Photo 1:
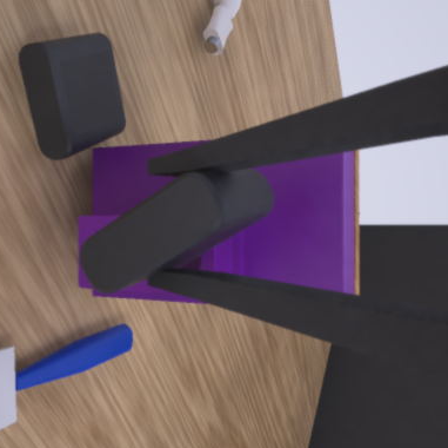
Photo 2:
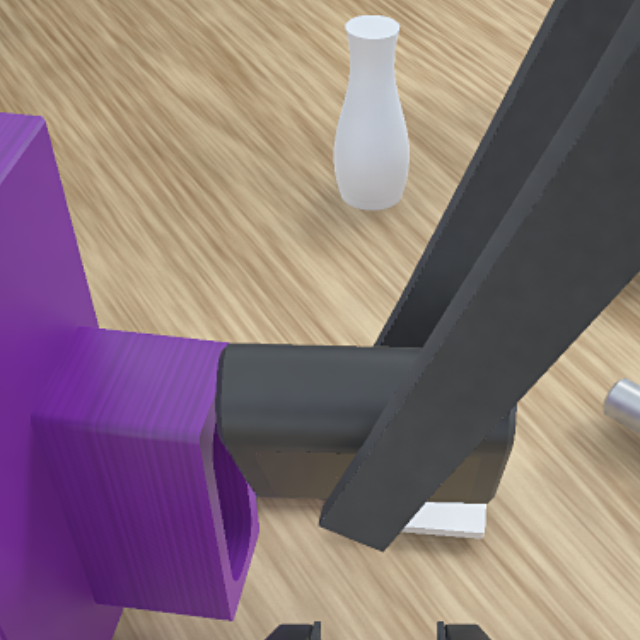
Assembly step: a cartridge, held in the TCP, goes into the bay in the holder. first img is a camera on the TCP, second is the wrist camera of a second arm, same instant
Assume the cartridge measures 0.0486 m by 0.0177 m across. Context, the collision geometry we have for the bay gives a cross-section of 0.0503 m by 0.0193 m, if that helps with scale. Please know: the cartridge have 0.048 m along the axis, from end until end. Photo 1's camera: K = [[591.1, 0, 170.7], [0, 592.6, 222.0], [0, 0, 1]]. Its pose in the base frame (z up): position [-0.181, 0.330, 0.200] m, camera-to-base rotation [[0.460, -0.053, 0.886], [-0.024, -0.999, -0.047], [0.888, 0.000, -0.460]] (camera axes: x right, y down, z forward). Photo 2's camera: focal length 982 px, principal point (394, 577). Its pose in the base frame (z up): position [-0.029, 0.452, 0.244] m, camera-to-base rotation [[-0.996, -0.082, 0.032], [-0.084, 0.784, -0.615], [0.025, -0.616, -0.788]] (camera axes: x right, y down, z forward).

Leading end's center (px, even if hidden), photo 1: (211, 219)
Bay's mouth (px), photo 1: (141, 253)
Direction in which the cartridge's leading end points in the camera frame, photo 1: [0.44, -0.10, 0.89]
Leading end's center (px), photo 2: (240, 427)
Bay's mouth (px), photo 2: (233, 491)
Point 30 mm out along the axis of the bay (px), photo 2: (369, 507)
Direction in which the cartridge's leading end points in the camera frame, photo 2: [-1.00, -0.03, 0.02]
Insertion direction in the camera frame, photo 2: [-0.99, -0.12, 0.06]
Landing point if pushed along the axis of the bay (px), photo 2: (199, 422)
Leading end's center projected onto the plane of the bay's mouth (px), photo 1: (220, 219)
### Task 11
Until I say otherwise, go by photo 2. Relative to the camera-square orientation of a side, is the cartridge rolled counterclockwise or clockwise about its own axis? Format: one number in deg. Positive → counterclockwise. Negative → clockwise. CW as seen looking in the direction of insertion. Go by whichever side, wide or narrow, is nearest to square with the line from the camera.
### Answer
-17
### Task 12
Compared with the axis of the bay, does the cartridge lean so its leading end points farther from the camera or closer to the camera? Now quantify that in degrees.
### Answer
Closer, 3°
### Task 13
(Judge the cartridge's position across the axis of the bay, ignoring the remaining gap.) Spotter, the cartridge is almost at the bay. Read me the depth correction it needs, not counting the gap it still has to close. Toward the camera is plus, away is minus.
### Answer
-32.5 mm
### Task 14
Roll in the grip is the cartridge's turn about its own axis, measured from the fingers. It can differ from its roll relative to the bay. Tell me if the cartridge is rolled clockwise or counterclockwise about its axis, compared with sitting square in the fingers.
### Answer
Counterclockwise
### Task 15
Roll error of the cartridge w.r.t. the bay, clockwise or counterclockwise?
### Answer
Counterclockwise
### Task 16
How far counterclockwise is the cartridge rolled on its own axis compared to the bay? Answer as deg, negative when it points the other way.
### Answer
+29
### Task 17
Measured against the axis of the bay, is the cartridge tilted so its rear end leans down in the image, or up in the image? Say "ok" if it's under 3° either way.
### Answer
Up
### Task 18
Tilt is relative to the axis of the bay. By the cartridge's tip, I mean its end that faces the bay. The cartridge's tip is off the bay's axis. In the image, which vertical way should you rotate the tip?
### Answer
Up
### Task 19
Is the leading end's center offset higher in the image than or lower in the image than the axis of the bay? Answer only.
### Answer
Higher
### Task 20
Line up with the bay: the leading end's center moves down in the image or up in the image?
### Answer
Down
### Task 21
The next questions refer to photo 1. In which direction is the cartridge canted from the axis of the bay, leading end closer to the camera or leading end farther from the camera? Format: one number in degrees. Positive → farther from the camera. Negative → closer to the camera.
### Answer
+1
